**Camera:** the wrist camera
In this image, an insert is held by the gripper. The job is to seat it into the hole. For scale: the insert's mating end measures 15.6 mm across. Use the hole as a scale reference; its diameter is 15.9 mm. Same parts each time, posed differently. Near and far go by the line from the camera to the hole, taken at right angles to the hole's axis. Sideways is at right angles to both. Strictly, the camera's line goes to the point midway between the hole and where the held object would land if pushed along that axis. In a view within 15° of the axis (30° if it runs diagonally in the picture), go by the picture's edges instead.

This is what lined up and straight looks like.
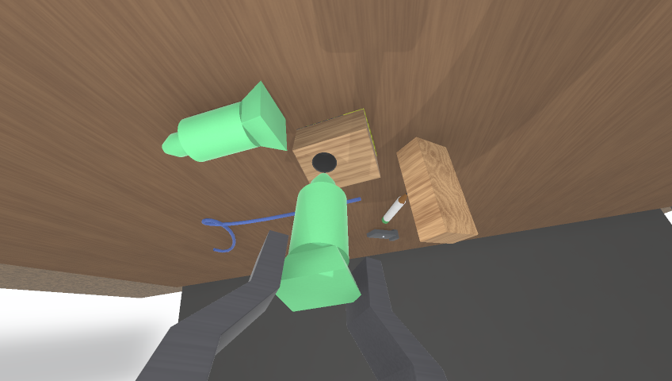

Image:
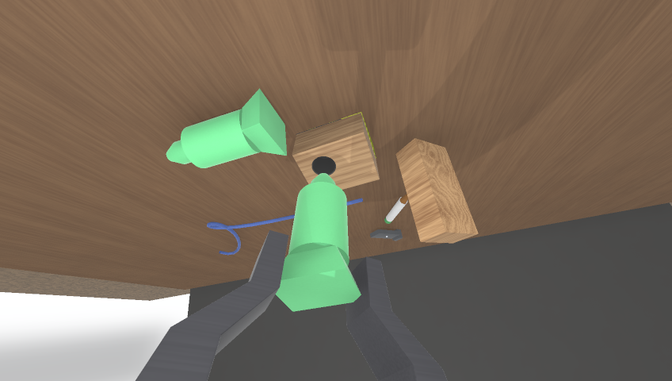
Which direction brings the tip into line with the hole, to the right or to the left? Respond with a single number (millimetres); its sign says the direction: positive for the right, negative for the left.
-0.3

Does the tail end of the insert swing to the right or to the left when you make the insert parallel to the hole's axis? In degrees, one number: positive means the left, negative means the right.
0
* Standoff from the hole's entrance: 17.3 mm

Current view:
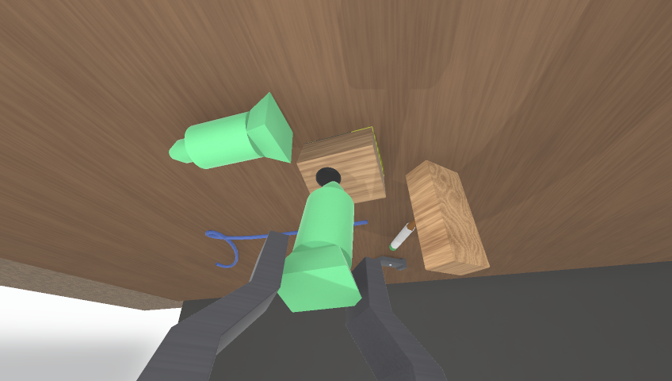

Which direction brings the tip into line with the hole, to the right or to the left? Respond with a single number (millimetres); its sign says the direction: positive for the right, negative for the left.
-4.3

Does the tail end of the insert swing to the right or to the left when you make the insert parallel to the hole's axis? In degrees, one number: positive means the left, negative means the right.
0
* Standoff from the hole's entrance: 5.3 mm

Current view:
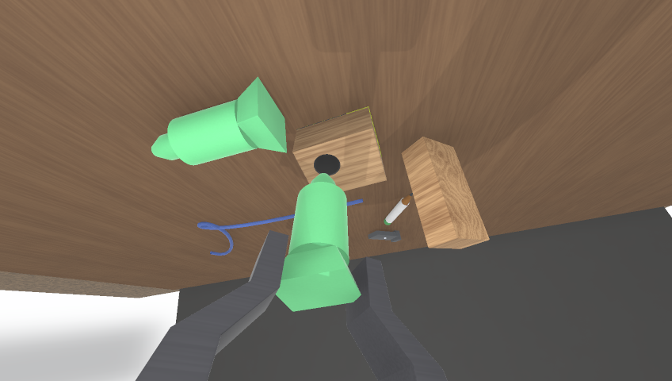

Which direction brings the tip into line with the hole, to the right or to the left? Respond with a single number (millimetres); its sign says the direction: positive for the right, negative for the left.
1.9

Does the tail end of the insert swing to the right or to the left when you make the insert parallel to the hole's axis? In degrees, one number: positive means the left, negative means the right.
-1
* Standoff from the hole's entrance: 5.0 mm

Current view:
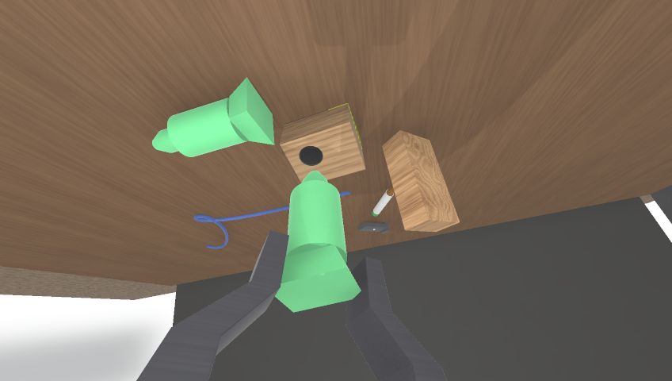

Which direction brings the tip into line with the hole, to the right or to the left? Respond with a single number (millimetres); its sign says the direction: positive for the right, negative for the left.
-3.2

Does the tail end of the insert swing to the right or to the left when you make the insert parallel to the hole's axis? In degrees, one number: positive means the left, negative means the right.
3
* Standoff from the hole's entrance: 25.4 mm

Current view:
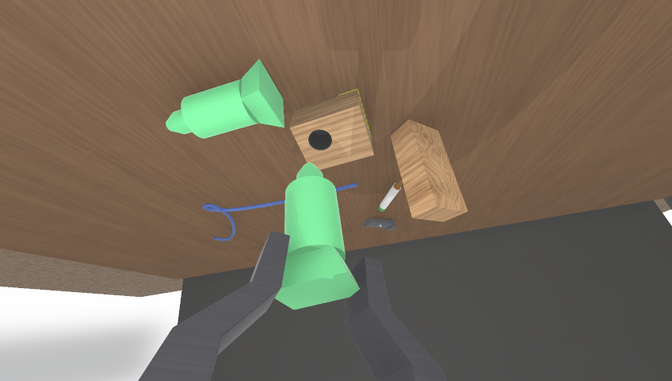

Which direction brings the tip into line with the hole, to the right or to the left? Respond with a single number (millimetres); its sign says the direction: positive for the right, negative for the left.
5.2

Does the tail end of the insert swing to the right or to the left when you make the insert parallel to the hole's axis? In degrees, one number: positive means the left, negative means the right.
8
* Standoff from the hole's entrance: 35.1 mm

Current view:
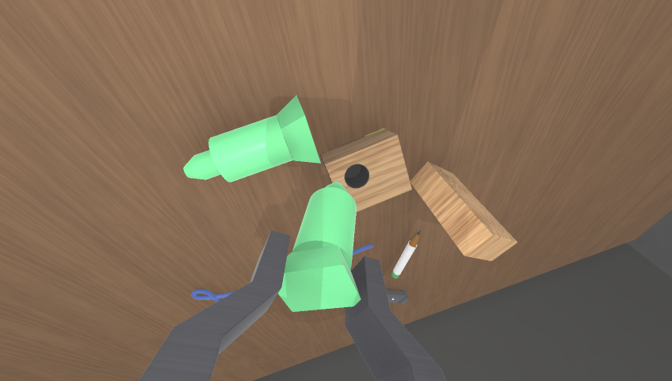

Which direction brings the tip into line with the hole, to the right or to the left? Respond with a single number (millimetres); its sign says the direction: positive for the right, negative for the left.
14.8

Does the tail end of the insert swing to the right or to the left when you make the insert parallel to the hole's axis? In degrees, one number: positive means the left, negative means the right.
-21
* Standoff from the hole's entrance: 2.9 mm

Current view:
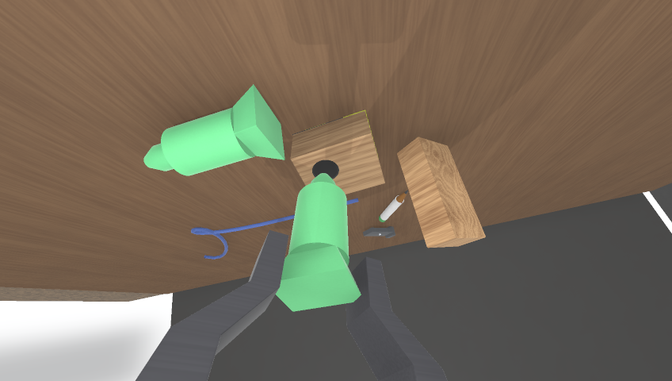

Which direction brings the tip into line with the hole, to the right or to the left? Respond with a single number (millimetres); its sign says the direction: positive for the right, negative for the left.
1.5

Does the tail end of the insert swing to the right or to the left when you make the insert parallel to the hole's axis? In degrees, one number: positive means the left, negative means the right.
-3
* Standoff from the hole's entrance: 1.8 mm
